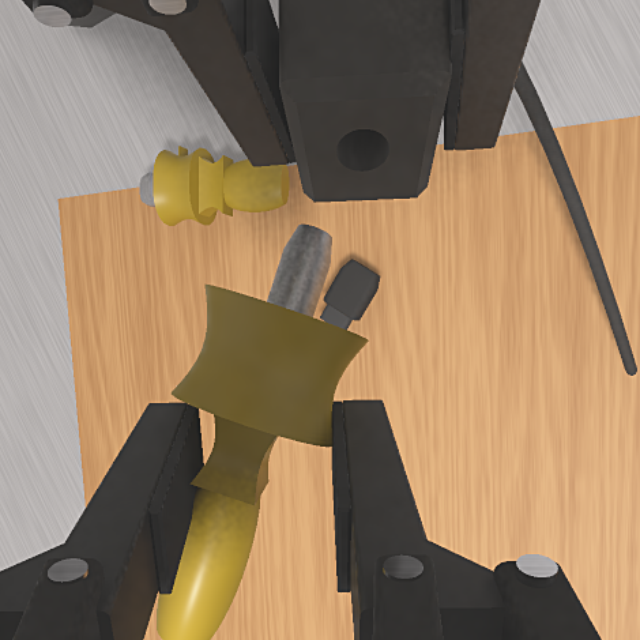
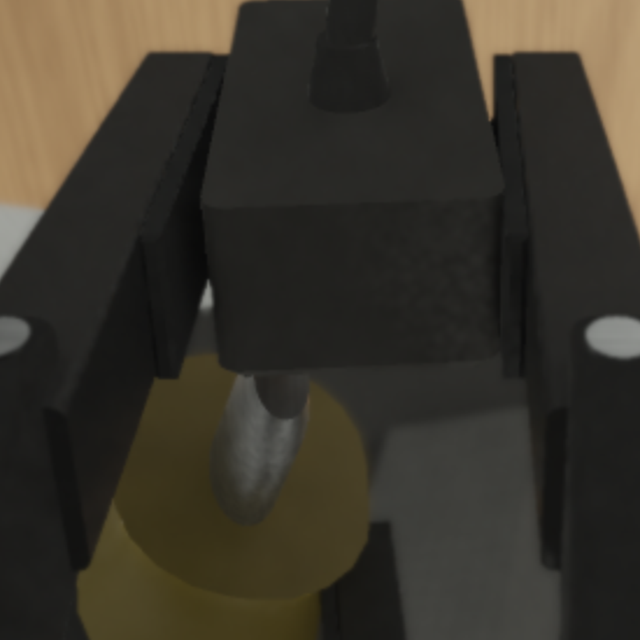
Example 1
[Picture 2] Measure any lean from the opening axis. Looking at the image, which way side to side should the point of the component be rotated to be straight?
Left
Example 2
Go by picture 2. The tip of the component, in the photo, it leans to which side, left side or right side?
right
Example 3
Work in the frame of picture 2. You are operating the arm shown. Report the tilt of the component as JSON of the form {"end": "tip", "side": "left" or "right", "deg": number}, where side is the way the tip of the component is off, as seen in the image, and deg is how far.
{"end": "tip", "side": "right", "deg": 20}
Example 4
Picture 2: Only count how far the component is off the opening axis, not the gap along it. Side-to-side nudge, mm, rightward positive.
8.6 mm
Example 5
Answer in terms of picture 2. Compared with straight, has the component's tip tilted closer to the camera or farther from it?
Closer to the camera.
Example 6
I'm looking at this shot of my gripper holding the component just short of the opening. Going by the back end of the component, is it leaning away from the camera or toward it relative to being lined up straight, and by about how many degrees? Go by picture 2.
Away from the camera, 8°
